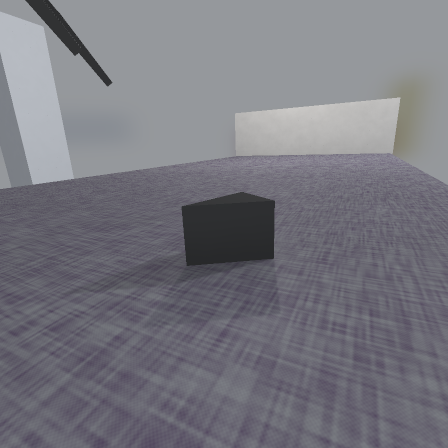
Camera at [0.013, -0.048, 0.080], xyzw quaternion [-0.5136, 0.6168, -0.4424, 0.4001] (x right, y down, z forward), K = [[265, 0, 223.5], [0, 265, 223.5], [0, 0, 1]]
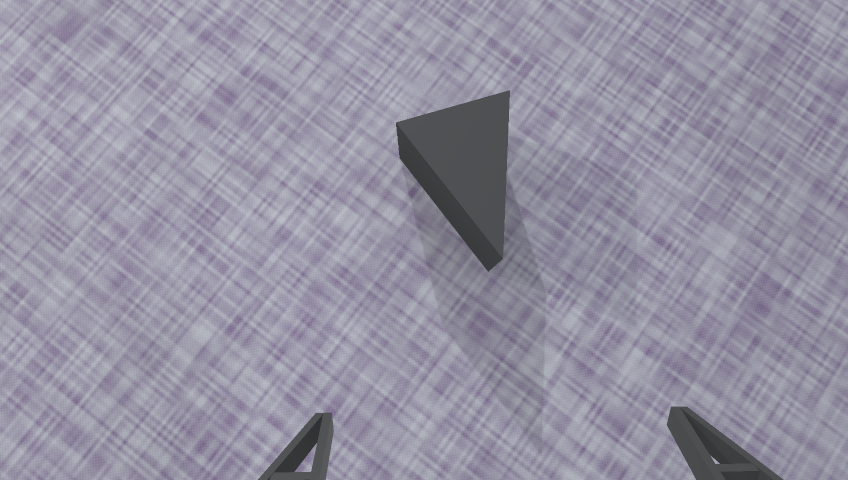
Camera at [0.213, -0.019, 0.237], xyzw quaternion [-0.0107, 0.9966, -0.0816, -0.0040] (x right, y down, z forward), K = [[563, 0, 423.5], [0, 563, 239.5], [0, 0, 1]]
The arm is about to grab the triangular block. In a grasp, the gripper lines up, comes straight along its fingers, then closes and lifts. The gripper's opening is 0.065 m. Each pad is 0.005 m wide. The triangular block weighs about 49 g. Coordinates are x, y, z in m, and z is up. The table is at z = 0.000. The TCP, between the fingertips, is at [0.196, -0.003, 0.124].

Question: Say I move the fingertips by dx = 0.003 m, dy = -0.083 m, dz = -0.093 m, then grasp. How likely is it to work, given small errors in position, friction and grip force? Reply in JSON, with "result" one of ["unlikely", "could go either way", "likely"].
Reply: {"result": "likely"}

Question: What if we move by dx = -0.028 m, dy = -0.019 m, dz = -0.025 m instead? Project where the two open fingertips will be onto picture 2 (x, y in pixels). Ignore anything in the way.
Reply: [468, 325] and [735, 320]

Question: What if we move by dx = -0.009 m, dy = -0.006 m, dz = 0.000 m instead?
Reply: [381, 389] and [713, 383]

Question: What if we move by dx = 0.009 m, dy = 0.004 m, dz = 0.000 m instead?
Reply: [286, 443] and [625, 436]

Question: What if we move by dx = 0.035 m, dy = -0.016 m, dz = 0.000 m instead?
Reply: [158, 335] and [488, 329]

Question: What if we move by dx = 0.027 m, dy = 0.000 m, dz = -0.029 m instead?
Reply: [238, 399] and [506, 395]

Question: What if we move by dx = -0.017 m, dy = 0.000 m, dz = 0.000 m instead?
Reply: [419, 423] and [754, 417]
